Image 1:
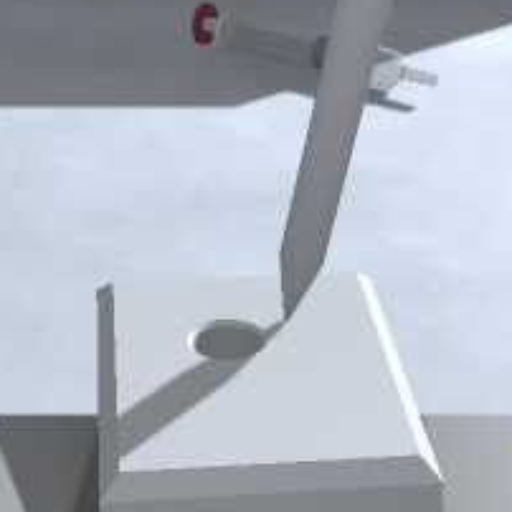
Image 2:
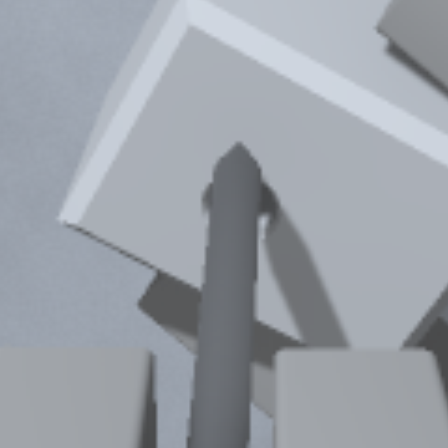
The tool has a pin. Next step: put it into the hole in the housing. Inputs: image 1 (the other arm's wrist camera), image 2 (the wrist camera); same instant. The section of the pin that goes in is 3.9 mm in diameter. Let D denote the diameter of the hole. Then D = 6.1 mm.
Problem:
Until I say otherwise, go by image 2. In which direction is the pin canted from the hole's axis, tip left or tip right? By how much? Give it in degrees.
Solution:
5° left

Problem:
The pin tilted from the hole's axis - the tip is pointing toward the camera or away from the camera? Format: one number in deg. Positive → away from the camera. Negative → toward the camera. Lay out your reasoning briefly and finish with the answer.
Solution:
If it were straight, the pin would be seen about 33° from end-on
It's seen about 23° from end-on
Its rear end leans 33 - 23 = 10° toward the camera, so its tip points away from the camera
So: 10

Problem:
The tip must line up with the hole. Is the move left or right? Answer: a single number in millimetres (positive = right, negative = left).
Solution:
1.5

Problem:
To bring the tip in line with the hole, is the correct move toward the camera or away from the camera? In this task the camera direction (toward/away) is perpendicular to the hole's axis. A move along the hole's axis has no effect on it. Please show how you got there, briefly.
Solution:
Image 2: tip at (239, 145), hole at (241, 208)
Image 1: tip at (287, 317), hole at (227, 338)
Let g be the gap along the axis, d the offset away from image 2's camera, and s the offset to the right in image 2
s ≈ -1.5 mm
In image 2 it looks -4.9 mm out along the axis: 0.57 g + 0.82 d + 0.01 s = -4.9
In image 1 it looks 1.8 mm out along the axis: 0.87 g - 0.15 d - 0.47 s = 1.8
Solving: g = 0.2 mm, d = -6.1 mm
So: Away
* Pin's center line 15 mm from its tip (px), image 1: (326, 155)
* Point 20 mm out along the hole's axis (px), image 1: (223, 105)
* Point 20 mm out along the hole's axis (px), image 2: (201, 353)
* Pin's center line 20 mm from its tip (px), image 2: (231, 254)
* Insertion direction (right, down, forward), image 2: [0.15, -0.69, 0.71]
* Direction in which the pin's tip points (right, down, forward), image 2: [0.02, -0.58, 0.82]
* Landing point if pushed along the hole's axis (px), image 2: (239, 144)
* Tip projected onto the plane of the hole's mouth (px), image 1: (287, 319)
